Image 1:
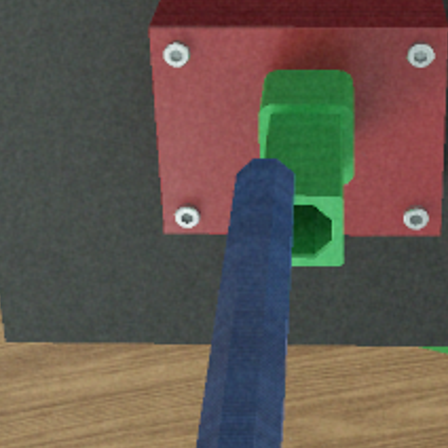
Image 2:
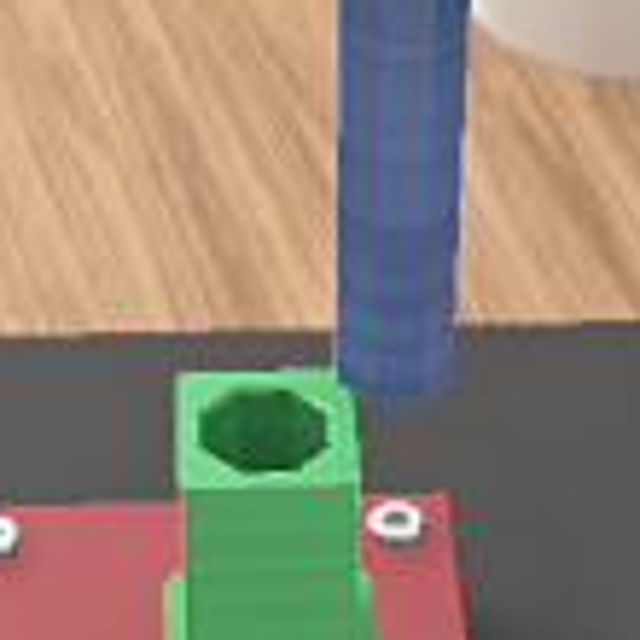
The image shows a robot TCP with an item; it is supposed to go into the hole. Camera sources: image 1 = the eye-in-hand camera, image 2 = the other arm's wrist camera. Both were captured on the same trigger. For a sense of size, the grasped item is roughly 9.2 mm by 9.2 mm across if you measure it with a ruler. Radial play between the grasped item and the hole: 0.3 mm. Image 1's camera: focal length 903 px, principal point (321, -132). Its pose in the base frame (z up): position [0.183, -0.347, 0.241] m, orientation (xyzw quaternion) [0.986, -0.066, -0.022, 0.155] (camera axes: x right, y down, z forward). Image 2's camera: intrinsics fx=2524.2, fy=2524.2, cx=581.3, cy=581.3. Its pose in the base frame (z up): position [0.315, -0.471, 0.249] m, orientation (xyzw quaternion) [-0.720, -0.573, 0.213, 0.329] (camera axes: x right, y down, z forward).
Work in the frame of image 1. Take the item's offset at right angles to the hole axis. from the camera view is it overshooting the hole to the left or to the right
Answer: to the left
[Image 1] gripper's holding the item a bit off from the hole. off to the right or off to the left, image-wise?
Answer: to the left
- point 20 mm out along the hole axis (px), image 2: (262, 221)
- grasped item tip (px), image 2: (393, 366)
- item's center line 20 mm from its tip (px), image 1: (256, 275)
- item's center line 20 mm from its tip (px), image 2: (398, 164)
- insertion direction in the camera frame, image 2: [-0.07, 0.72, 0.69]
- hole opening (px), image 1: (301, 231)
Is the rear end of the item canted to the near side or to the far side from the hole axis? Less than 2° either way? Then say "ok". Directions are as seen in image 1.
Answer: ok
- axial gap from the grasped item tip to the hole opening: 1.4 mm
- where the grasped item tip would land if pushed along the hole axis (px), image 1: (266, 177)
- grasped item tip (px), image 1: (265, 183)
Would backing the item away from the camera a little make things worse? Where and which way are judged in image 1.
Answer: No
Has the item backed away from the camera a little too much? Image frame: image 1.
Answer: No
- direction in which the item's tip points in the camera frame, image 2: [-0.07, 0.70, 0.71]
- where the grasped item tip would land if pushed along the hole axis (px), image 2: (392, 379)
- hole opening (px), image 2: (266, 427)
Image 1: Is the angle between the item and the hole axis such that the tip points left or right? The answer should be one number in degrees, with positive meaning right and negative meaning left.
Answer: -1
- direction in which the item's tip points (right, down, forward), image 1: [0.00, -0.31, 0.95]
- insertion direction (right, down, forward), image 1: [0.02, -0.31, 0.95]
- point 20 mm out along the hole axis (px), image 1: (295, 327)
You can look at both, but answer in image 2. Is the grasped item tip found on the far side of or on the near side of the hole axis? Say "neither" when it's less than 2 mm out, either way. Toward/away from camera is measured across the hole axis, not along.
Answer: far side
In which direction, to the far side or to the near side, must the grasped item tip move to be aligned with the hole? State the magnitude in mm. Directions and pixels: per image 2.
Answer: 6.1 mm to the near side
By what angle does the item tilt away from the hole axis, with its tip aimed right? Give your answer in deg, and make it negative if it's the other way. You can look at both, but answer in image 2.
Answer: 0
